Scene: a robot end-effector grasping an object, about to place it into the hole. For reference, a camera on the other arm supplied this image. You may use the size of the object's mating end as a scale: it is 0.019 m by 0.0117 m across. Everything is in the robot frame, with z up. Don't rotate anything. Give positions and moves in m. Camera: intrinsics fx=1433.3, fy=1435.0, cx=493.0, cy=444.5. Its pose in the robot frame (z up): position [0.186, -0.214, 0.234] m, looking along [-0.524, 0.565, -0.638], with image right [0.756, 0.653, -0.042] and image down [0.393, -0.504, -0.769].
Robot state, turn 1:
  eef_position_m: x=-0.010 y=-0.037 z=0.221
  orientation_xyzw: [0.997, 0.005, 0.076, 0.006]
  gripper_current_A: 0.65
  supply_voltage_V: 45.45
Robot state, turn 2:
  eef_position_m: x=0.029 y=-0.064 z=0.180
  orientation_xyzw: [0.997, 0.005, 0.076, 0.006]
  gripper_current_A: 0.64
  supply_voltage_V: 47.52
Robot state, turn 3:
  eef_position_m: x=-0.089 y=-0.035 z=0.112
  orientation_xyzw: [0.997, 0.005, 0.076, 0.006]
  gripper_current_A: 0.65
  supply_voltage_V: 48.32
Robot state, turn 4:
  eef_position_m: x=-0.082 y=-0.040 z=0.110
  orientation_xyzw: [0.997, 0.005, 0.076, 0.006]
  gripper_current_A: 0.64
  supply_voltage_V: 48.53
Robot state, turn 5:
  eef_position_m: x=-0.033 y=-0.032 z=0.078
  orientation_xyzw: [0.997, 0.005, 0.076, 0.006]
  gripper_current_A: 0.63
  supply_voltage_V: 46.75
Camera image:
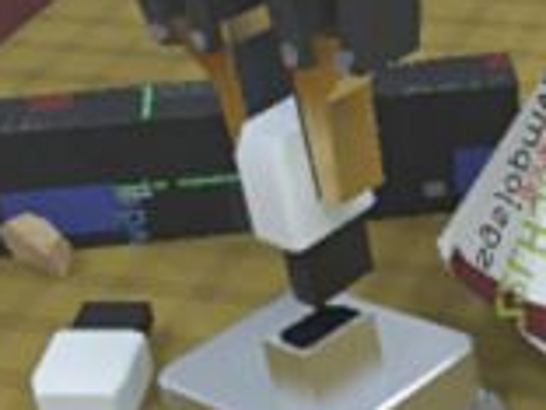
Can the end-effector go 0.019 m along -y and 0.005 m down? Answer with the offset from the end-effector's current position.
x=0.000 y=-0.019 z=-0.005
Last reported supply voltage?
46.75 V
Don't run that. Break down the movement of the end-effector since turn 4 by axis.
x=0.049 y=0.008 z=-0.032
